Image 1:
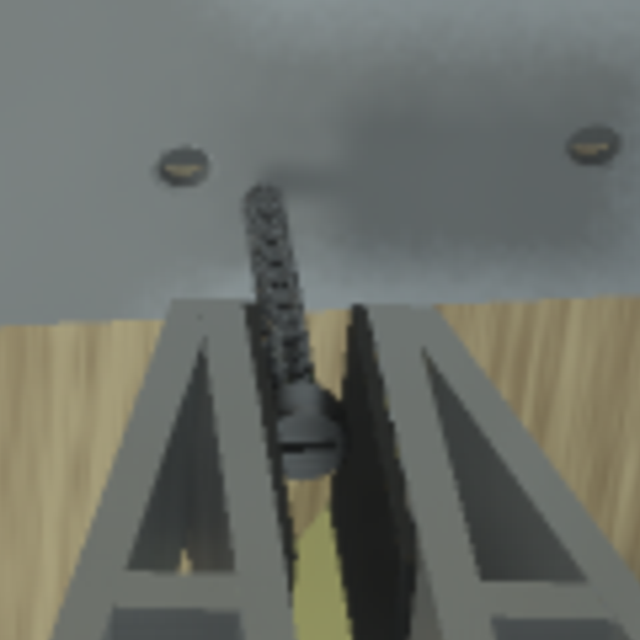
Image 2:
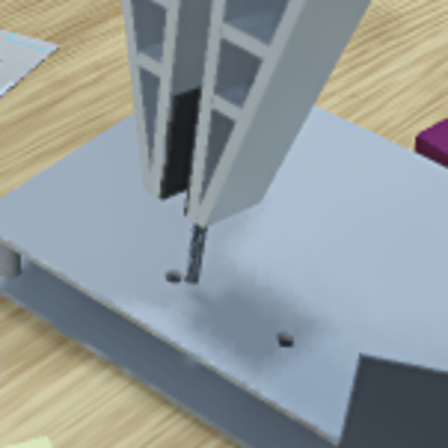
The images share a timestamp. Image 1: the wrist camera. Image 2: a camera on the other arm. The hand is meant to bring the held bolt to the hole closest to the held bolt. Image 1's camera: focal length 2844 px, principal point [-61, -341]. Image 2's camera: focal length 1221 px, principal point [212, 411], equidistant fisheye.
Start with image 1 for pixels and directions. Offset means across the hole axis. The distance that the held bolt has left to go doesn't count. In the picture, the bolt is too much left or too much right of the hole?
Too much right

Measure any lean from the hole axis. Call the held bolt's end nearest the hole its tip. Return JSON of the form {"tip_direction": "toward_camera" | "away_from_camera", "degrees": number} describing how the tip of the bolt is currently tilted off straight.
{"tip_direction": "away_from_camera", "degrees": 8.0}

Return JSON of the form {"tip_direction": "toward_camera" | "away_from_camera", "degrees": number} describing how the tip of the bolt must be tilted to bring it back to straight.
{"tip_direction": "toward_camera", "degrees": 8.0}

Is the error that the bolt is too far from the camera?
Yes

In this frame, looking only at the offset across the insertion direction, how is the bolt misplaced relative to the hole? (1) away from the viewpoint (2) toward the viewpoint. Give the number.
1
